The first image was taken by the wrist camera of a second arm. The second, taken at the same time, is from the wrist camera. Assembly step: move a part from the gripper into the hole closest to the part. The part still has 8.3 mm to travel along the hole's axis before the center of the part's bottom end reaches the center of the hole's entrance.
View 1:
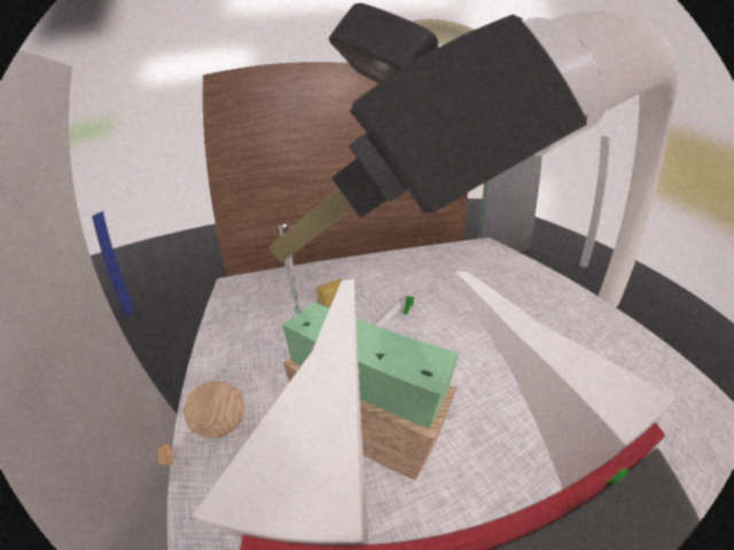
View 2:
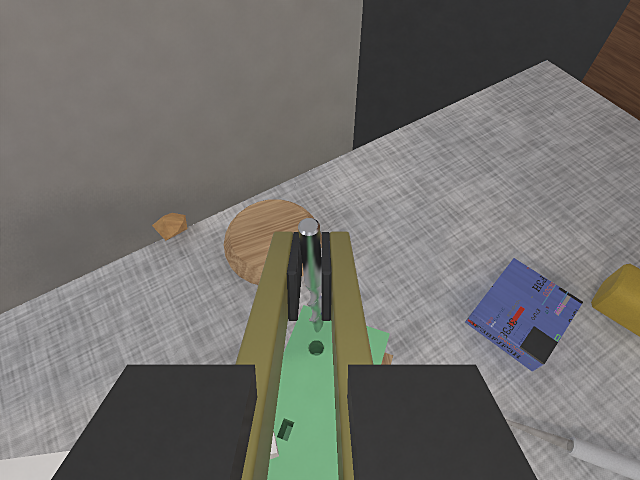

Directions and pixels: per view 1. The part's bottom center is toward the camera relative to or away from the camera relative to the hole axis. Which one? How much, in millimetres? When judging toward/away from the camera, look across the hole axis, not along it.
away, 2.7 mm
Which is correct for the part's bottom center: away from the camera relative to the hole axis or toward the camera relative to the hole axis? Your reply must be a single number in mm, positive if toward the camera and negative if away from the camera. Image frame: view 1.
-2.7
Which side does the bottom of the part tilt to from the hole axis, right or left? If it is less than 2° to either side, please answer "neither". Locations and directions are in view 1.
neither
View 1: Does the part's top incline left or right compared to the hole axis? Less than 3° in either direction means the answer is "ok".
ok
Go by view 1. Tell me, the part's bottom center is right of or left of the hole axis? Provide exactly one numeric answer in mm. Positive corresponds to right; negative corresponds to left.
-4.0
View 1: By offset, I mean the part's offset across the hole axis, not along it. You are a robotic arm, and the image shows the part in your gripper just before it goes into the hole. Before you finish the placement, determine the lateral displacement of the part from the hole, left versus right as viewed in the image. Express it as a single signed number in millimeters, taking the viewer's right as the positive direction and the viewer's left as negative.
-4.0 mm
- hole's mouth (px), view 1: (306,323)
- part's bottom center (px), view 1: (298,312)
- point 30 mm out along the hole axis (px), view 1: (299,284)
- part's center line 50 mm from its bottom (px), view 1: (285,241)
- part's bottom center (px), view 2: (316,325)
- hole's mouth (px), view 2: (316,347)
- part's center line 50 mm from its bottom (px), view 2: (310,249)
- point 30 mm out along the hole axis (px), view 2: (313,314)
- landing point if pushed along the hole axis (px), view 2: (317,334)
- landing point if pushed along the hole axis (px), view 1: (300,322)
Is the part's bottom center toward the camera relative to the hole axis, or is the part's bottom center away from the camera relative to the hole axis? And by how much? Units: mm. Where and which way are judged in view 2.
away, 4.8 mm
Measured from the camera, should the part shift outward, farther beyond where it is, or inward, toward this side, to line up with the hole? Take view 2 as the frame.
Inward
